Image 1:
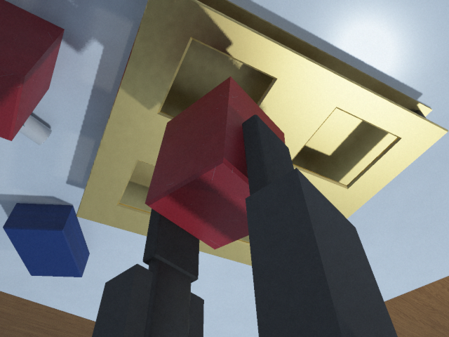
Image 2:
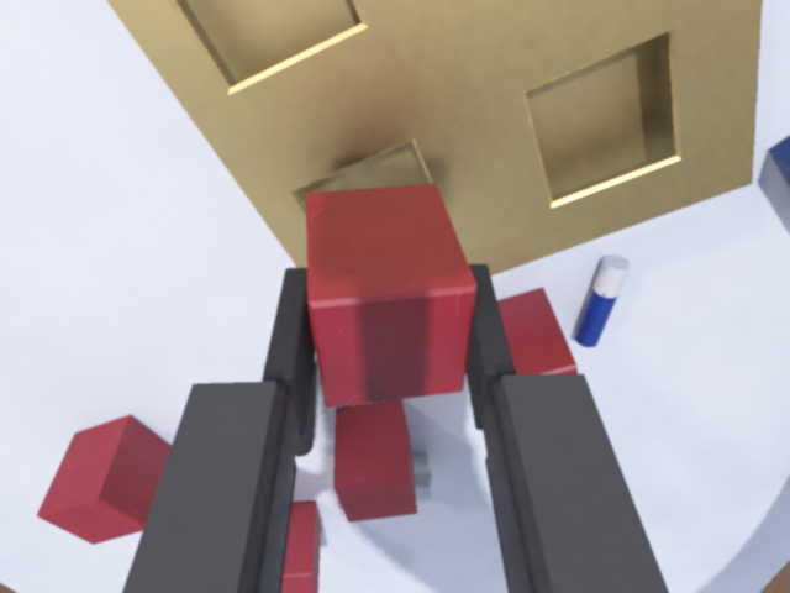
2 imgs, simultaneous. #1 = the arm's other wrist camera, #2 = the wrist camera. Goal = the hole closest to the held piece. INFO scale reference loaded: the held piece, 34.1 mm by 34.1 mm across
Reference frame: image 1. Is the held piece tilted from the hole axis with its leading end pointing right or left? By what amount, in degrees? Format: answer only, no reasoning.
right, 3°

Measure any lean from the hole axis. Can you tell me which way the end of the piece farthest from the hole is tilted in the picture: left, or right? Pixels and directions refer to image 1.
Left

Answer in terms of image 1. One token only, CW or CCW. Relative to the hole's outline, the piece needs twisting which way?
CCW

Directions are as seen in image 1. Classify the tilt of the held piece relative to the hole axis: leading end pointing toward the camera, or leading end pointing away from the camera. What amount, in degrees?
toward, 3°

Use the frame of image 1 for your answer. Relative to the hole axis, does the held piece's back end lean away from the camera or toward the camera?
away

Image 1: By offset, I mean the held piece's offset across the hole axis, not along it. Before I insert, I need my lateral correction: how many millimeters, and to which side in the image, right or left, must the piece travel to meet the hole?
4.9 mm, left

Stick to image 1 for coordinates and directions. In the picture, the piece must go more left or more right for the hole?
More left

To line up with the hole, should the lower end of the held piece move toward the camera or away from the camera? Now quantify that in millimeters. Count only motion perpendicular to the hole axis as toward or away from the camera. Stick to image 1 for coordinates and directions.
toward, 2.4 mm
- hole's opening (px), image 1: (214, 96)
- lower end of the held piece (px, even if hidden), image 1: (225, 126)
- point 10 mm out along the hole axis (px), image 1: (214, 109)
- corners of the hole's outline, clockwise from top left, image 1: (192, 40), (274, 79), (233, 142), (159, 112)
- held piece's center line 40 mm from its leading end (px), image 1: (219, 202)
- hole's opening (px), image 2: (378, 218)
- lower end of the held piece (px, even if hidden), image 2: (373, 239)
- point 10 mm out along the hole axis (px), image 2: (379, 236)
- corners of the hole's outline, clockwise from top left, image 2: (294, 192), (412, 142), (454, 241), (350, 280)
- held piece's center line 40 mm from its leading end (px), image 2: (392, 341)
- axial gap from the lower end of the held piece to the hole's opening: 19.0 mm
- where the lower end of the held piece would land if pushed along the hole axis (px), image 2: (371, 204)
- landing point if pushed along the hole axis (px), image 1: (225, 101)
